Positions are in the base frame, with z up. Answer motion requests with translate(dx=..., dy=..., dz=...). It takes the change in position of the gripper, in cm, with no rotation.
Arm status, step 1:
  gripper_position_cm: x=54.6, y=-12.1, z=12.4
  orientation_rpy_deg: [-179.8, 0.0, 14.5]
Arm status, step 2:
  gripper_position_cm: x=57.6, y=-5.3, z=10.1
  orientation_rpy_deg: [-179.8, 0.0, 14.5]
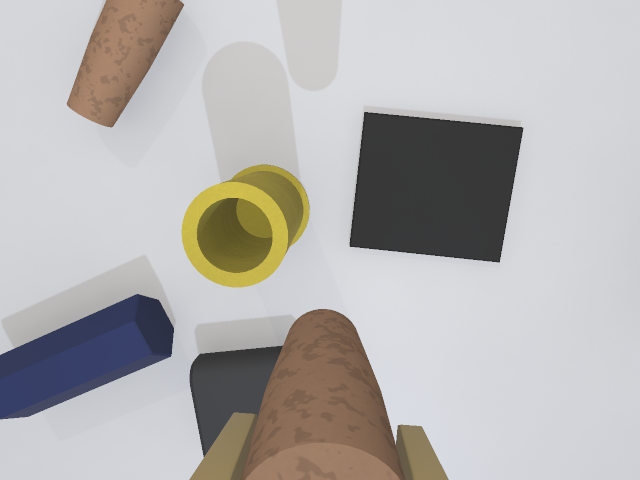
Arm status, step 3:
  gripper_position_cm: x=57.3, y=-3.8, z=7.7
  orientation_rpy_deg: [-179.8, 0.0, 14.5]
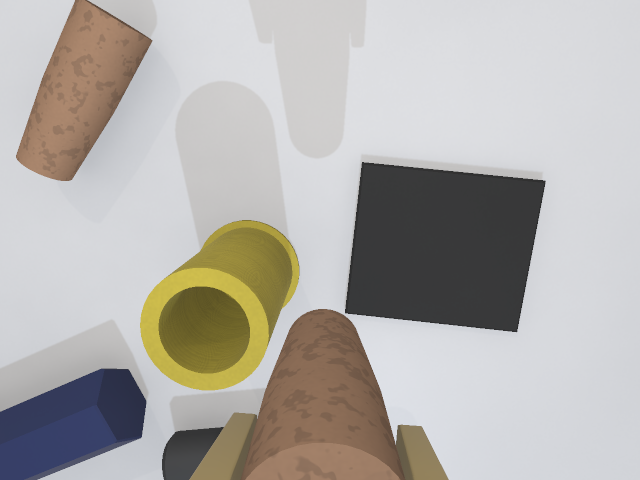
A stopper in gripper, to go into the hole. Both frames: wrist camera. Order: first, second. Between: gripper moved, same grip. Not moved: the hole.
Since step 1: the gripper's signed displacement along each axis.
x=2.7, y=8.3, z=-4.7
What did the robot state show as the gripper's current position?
x=57.3, y=-3.8, z=7.7
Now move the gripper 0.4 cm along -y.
translate(dx=0.0, dy=-0.4, dz=0.0)
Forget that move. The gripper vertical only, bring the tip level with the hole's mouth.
translate(dx=0.0, dy=0.0, dz=-0.2)
